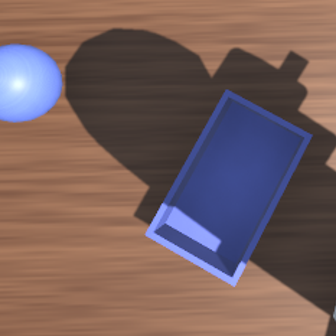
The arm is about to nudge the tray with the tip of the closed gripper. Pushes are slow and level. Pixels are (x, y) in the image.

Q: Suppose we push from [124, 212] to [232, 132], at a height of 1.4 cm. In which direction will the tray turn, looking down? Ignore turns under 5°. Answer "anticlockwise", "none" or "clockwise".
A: clockwise
